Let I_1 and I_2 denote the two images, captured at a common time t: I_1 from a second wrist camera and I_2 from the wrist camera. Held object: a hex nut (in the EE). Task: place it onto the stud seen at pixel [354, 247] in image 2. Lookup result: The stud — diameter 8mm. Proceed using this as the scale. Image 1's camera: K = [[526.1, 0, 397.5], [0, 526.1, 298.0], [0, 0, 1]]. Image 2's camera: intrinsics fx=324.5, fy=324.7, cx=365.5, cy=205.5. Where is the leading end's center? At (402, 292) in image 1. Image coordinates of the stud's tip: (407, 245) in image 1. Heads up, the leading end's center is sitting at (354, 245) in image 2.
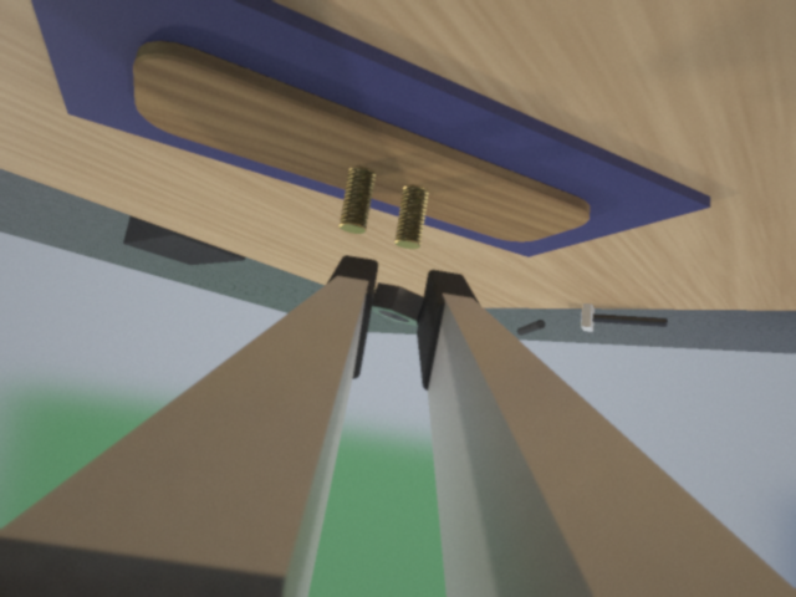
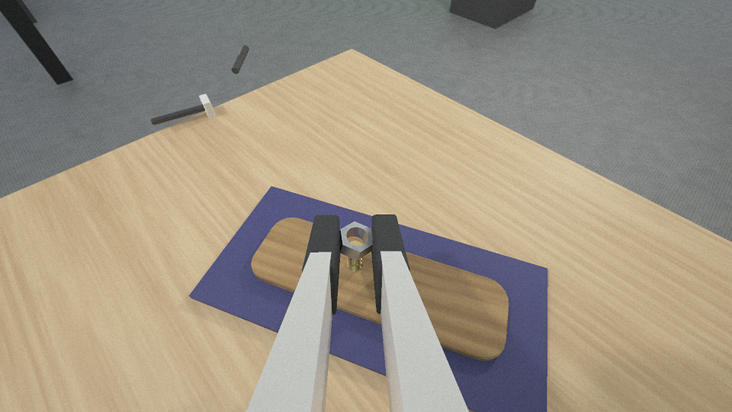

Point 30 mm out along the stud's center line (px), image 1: (391, 347)
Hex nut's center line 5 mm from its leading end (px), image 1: (395, 309)
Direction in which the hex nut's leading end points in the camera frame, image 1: [0.33, -0.92, 0.19]
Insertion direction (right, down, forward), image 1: [0.15, -0.97, 0.19]
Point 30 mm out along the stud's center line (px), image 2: (354, 207)
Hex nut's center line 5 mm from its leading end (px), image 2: (356, 238)
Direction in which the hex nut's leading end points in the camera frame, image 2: [-0.20, 0.62, 0.75]
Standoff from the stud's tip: 15.9 mm
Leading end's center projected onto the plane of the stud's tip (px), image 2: (354, 264)
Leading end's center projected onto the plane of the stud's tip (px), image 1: (410, 236)

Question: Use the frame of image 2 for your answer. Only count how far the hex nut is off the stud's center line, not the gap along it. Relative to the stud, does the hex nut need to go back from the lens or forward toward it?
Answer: Back from the lens, 9.0 mm.

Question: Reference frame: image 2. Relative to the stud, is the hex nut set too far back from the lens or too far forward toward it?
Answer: Too far forward toward the lens, 9.0 mm.

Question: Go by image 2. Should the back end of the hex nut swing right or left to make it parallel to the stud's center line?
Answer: Left

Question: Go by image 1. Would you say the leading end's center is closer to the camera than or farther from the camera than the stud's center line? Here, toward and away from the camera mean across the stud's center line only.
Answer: Closer

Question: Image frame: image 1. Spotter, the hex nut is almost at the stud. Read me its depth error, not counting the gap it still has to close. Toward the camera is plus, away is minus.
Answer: +9.0 mm
